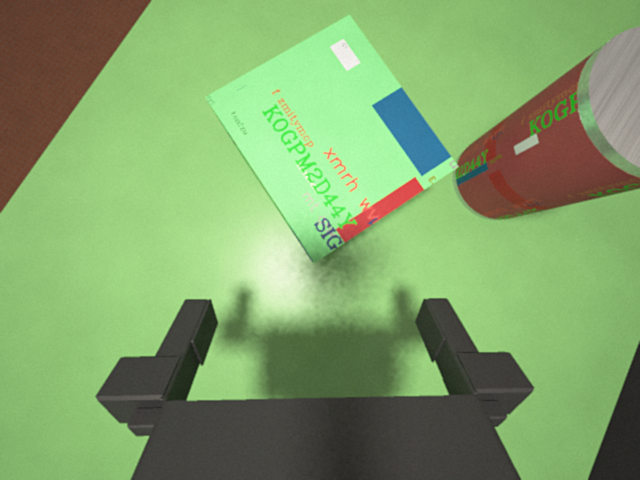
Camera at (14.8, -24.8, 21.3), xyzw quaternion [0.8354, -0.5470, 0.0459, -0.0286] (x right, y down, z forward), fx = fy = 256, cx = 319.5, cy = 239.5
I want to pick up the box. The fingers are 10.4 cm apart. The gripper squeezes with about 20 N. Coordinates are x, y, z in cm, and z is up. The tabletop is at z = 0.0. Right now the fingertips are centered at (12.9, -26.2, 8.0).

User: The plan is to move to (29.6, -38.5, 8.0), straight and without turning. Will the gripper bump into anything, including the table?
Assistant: Yes.

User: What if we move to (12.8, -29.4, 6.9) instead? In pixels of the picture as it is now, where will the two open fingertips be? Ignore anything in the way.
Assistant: (275, 332) and (462, 330)

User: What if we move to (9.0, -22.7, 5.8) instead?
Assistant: (140, 345) and (324, 343)

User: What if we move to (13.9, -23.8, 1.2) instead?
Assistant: (223, 270) and (357, 270)

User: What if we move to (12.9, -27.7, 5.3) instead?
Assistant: (253, 312) and (422, 312)

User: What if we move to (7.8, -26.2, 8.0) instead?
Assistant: (168, 411) and (382, 406)

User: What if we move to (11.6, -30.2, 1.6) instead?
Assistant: (287, 334) and (425, 333)

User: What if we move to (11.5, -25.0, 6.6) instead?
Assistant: (192, 322) and (379, 320)

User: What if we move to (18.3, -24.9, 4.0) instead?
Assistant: (253, 218) and (403, 220)
